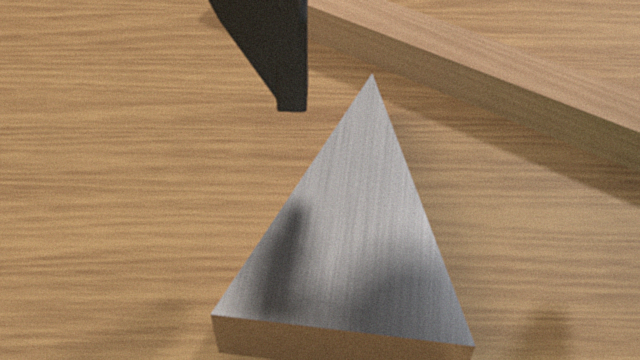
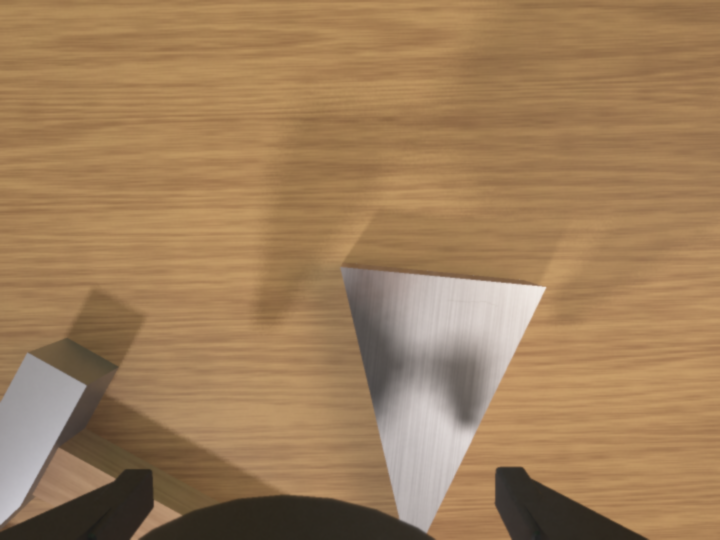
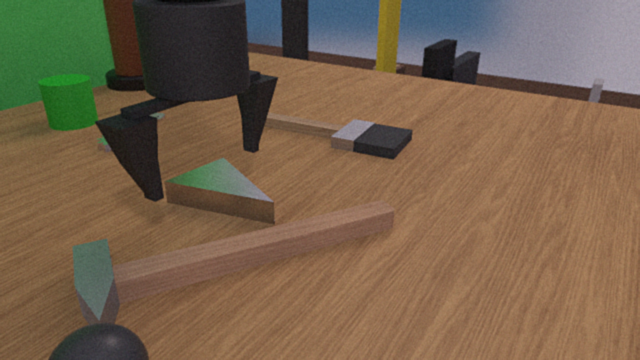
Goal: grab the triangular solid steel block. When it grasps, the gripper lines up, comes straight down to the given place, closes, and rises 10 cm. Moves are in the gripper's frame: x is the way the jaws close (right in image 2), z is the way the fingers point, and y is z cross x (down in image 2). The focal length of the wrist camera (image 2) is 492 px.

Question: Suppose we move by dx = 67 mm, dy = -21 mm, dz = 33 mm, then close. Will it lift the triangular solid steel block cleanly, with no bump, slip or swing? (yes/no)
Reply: no

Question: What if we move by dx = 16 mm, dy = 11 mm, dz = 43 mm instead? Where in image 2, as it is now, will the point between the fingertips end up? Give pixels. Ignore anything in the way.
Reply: (377, 451)

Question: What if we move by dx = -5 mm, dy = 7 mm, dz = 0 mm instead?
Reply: (304, 514)
